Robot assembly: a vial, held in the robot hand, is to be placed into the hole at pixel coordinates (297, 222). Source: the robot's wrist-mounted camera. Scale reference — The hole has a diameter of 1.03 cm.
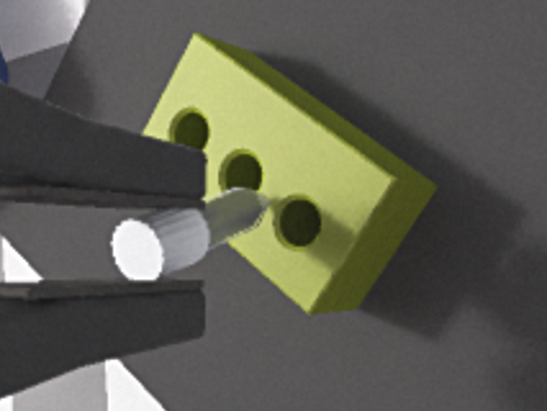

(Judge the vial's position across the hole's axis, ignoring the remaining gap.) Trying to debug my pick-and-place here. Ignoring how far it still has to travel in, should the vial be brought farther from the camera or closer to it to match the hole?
Closer

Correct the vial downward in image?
Yes

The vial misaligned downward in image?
No

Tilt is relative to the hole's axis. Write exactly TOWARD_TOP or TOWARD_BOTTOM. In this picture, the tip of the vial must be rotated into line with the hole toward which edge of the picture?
TOWARD_BOTTOM

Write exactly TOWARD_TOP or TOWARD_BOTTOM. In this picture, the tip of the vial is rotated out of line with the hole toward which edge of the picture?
TOWARD_TOP

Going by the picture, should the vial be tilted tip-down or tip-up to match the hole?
tip-down
